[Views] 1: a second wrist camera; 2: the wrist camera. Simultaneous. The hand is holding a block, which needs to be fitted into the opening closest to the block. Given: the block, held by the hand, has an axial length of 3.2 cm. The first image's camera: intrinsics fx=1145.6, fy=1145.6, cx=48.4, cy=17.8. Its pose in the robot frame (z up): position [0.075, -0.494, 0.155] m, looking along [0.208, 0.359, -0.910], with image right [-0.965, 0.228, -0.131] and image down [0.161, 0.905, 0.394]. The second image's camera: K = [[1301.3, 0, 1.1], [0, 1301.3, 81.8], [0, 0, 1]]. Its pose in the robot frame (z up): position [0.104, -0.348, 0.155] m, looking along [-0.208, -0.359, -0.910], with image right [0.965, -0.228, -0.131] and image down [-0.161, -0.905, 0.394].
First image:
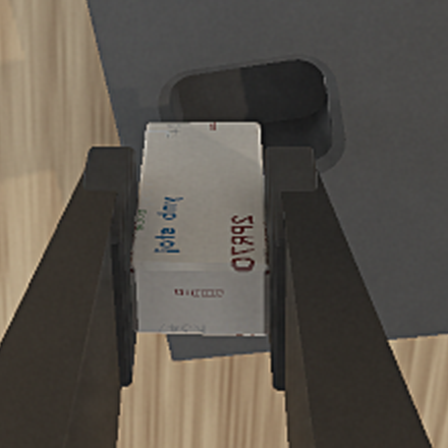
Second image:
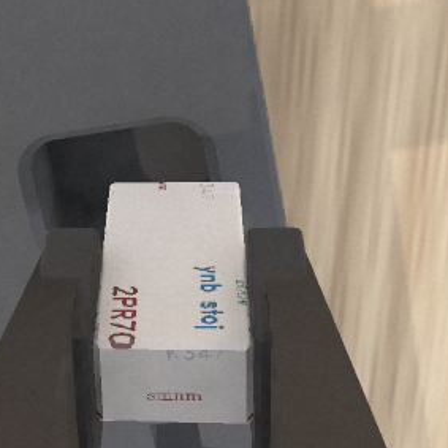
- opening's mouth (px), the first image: (251, 123)
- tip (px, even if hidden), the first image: (203, 151)
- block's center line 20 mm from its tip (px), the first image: (201, 237)
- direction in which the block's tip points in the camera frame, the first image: [0.14, -0.39, 0.91]
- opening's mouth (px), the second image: (122, 194)
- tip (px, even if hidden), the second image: (175, 215)
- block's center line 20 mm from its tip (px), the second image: (174, 312)
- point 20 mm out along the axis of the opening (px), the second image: (113, 283)
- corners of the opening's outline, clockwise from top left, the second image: (22, 149), (198, 122), (220, 238), (51, 261)
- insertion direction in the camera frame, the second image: [0.13, -0.39, 0.91]
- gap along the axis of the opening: 6.4 mm
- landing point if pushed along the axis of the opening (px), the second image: (175, 189)
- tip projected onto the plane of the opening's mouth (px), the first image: (204, 128)

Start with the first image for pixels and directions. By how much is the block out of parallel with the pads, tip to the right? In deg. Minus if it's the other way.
0

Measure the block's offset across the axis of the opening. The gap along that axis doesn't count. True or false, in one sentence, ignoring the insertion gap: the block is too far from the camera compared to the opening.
True, it is too far from the camera.

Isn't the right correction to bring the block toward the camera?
Yes

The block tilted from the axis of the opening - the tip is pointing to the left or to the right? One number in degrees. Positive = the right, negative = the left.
0

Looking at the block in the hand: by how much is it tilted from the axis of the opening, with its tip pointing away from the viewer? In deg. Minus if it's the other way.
0

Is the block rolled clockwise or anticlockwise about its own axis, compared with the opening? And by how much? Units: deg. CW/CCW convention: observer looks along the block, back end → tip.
9° clockwise

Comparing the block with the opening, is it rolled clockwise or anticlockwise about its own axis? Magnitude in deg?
9° clockwise

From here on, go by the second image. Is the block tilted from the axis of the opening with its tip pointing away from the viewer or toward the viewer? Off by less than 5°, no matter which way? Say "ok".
ok

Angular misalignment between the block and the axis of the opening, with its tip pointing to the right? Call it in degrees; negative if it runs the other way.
0
